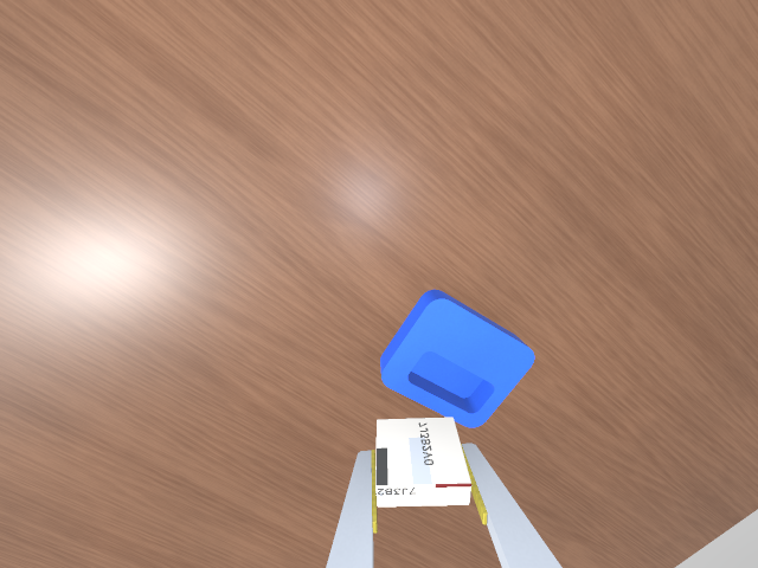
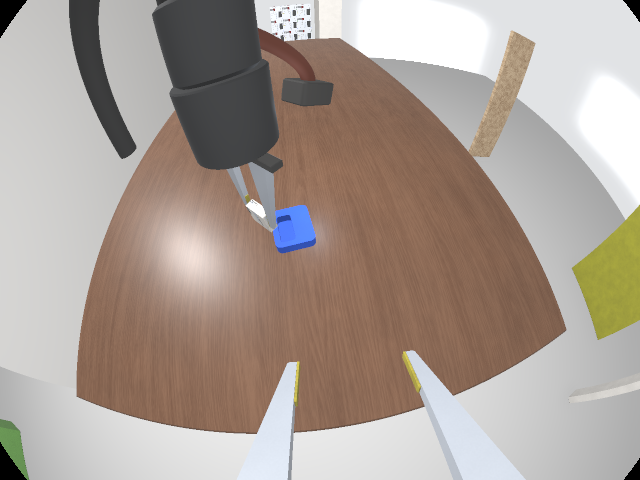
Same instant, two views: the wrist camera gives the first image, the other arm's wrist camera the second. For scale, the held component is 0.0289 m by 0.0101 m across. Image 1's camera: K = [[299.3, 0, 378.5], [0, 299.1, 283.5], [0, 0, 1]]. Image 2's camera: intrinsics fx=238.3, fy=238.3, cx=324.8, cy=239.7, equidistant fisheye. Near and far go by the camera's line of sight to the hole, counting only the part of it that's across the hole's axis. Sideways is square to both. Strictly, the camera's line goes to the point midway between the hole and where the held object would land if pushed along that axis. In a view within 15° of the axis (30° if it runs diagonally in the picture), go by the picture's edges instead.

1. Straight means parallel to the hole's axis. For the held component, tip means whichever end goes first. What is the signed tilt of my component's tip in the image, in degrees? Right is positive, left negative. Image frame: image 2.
7.5°

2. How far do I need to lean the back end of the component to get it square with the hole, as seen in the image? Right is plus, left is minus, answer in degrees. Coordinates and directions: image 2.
7.5°

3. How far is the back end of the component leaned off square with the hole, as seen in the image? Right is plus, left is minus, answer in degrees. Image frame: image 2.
-7.5°

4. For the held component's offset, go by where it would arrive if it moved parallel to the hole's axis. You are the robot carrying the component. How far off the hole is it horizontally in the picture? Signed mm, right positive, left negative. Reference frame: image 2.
-18.8 mm

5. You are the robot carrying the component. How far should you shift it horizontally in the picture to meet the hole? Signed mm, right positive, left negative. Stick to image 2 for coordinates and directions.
+18.8 mm

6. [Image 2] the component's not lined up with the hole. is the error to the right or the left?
to the left

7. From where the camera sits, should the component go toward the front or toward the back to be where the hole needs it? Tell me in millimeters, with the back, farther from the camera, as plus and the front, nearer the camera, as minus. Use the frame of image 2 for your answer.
-8.1 mm

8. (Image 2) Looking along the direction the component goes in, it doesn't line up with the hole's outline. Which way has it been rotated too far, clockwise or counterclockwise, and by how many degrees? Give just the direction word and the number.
counterclockwise 34.5

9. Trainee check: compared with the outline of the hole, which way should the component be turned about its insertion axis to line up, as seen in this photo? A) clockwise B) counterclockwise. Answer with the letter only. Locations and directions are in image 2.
A

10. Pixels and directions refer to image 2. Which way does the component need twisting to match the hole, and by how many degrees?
Clockwise, 34.5°
